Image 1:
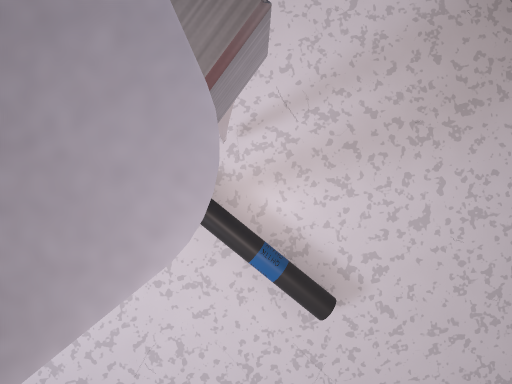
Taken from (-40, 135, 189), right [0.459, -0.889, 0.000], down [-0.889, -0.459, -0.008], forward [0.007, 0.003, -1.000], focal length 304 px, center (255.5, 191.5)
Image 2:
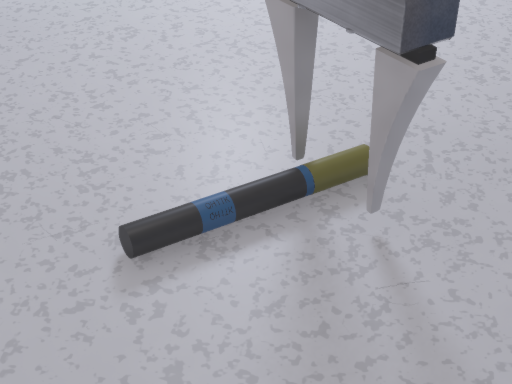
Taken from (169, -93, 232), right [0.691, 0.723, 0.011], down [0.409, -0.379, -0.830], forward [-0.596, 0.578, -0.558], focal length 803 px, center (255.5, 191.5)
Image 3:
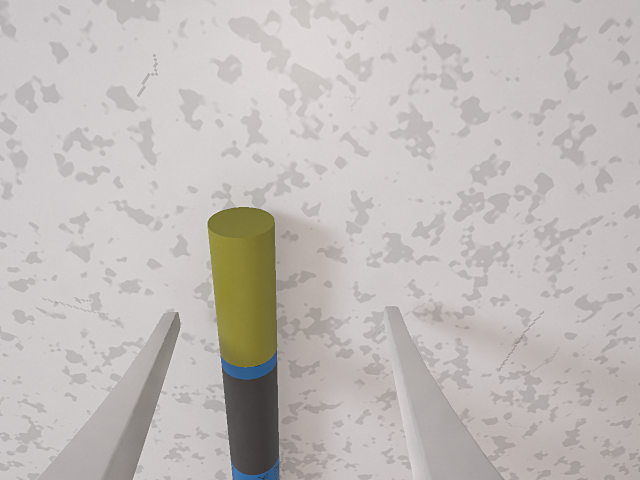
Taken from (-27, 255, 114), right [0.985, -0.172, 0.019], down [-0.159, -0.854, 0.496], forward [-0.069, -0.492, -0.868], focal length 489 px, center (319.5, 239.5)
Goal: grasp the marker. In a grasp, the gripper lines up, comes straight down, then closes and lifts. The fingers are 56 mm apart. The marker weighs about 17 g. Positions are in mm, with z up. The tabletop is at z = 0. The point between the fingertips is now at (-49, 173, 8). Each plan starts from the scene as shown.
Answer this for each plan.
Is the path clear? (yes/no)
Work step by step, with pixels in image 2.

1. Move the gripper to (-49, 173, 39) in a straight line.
Path of the gripper's tip: (333, 183) to (337, 129)
Height above the table: 8 mm to 39 mm
Nothing is in the way.
Answer: yes

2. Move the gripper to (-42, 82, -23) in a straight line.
Path of the gripper's tip: (333, 183) to (208, 320)
Height above the table: 8 mm to -23 mm
After 25 mm, a finger hits the table at (340, 249).
Answer: no

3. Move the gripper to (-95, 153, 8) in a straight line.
Path of the gripper's tip: (333, 183) to (243, 163)
Height above the table: 8 mm to 8 mm
After 37 mm, a finger hits the marker at (303, 191).
Answer: no
